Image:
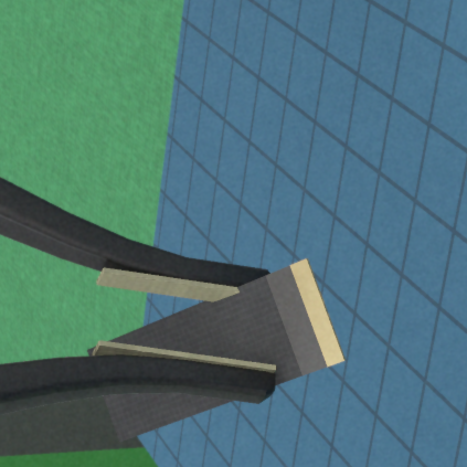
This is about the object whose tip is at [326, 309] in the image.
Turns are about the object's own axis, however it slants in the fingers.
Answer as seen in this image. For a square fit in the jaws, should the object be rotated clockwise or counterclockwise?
Clockwise
